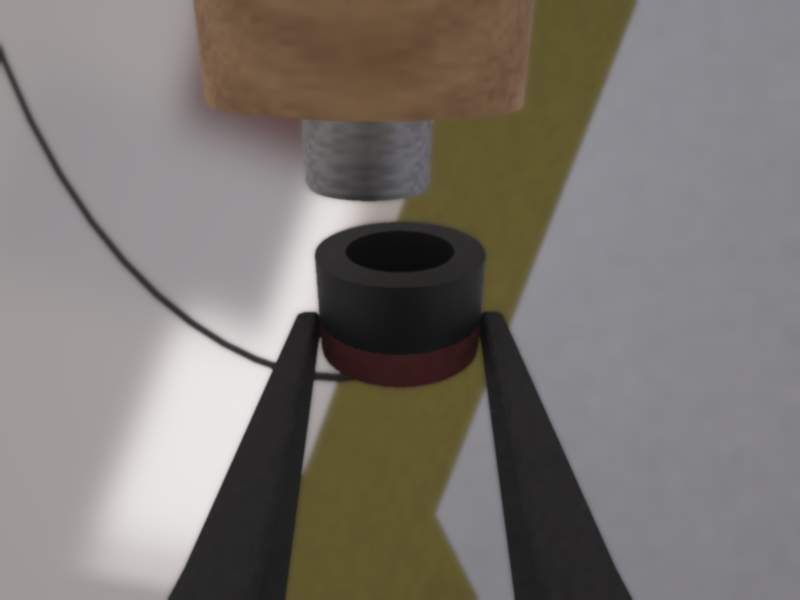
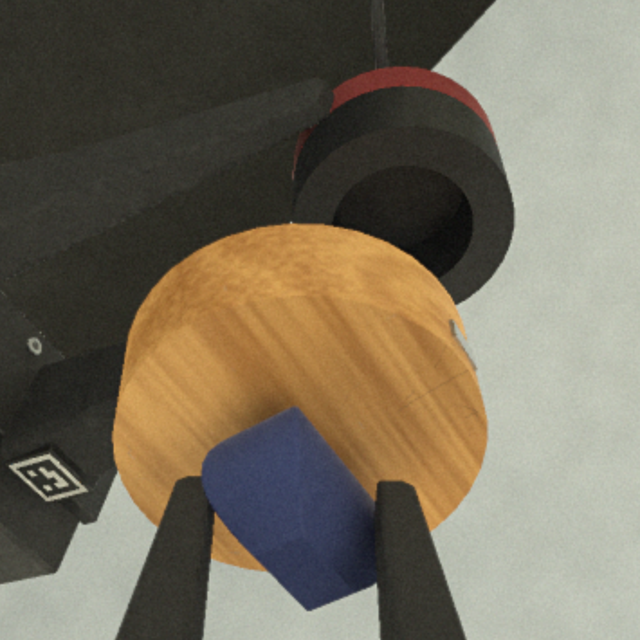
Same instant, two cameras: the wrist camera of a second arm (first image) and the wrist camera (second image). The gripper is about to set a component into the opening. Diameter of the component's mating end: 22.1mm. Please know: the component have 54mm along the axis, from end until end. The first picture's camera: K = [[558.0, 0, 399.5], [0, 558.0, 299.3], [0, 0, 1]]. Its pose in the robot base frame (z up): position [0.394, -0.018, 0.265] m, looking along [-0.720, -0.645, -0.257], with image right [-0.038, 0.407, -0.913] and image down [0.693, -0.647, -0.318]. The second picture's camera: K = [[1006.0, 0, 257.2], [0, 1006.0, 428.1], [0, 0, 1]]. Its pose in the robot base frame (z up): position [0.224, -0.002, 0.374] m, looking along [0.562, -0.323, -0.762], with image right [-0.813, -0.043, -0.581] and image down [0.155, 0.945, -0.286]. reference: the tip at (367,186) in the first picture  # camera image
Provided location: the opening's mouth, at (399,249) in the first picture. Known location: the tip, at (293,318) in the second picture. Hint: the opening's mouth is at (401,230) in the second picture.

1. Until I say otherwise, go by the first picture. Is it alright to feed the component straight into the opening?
No. Tilt the component's rear end 2 deg toward the camera, pivoting on its tip. Shift the component 6.2 mm right and 18.0 mm away from the camera. Then push it straight in.
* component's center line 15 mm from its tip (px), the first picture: (367,97)
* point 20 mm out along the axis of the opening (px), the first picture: (399,160)
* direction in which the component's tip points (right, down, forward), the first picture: [-0.02, 0.90, 0.43]
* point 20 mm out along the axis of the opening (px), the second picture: (410,296)
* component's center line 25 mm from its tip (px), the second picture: (298,419)
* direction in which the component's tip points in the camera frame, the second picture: [0.00, -0.66, 0.75]
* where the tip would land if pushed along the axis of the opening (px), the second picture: (295,253)
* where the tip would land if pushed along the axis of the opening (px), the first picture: (370,285)

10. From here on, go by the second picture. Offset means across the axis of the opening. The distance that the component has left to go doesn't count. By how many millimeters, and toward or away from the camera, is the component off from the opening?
3.2 mm away from the camera.

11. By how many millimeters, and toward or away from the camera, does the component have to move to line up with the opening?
3.2 mm toward the camera.

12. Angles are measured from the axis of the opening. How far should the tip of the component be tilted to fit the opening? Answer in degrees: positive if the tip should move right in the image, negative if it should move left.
+2°

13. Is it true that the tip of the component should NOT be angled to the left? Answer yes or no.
yes
